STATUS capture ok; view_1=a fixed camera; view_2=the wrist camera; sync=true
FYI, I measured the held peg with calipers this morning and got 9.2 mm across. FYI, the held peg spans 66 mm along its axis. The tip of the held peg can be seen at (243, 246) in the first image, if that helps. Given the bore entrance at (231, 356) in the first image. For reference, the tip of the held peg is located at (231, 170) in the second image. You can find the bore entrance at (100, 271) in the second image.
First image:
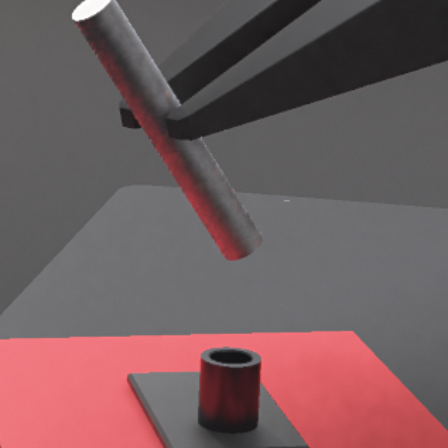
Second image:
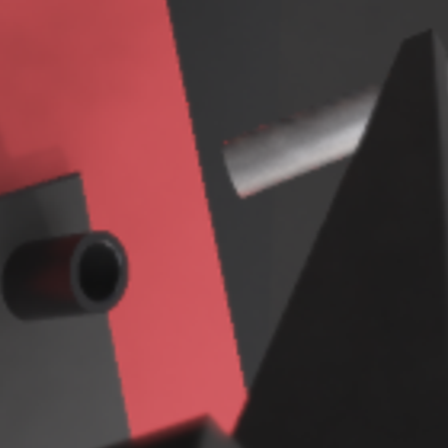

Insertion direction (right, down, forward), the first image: [0.01, 0.96, 0.28]
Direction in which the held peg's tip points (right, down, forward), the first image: [0.55, 0.74, 0.38]
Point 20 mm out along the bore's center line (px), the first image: (235, 272)
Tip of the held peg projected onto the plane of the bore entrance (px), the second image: (94, 194)
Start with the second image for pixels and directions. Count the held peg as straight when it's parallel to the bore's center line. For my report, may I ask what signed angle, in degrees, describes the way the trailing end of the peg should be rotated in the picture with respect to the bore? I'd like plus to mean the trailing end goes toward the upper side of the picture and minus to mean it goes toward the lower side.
-13°
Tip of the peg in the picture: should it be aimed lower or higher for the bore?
higher
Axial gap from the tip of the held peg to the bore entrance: 29.8 mm
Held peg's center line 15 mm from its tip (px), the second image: (320, 135)
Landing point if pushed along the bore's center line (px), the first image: (236, 375)
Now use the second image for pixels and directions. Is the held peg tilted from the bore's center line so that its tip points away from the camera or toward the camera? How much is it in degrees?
Toward, 32 deg
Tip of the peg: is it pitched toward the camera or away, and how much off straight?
Toward, 32°
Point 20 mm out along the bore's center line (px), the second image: (192, 258)
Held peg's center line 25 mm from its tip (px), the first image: (187, 158)
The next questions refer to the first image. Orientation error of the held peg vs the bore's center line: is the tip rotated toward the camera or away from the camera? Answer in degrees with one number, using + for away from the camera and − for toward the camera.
18
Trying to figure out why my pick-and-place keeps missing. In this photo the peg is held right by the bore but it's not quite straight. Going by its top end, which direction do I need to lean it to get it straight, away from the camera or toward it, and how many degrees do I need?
Away from the camera, 18°
